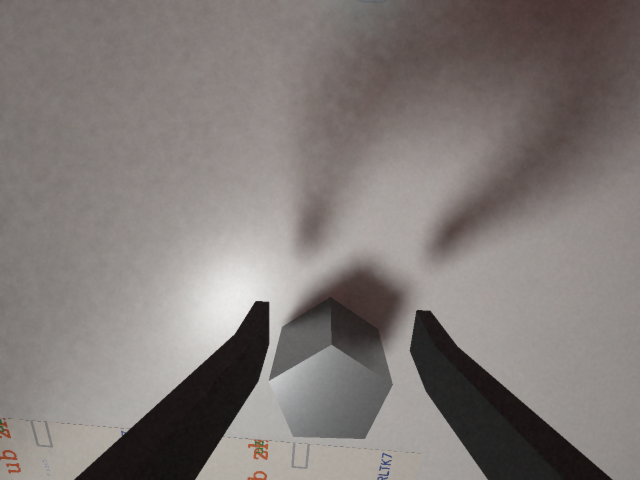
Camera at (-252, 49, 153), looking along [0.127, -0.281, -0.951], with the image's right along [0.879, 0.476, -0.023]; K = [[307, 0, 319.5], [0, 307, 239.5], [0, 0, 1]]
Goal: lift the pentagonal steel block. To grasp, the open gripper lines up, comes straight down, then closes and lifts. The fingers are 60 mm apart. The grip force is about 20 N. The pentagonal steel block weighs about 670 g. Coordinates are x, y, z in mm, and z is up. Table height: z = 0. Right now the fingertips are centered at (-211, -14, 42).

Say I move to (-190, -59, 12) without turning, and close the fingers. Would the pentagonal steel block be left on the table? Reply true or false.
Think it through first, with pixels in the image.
Open fingertips: (277, 369) and (384, 375)
Their height above the table: 12 mm
Way in: clear.
The fingers overlap it by 31 mm from their tips.
Width at the pads: 48 mm
Once gripped, the pads press on it about 20° from head-on.
Weight: about 670 g
Center of mass: (329, 366), 12 mm horizontally from the middle of where it's gripped
The pads can hold that.
Answer: false

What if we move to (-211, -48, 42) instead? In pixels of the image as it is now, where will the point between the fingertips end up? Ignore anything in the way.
(303, 384)

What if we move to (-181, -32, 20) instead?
(373, 354)

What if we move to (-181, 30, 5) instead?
(433, 244)

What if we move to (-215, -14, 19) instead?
(332, 297)

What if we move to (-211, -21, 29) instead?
(332, 323)

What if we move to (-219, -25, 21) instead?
(314, 312)

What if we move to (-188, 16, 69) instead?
(455, 338)
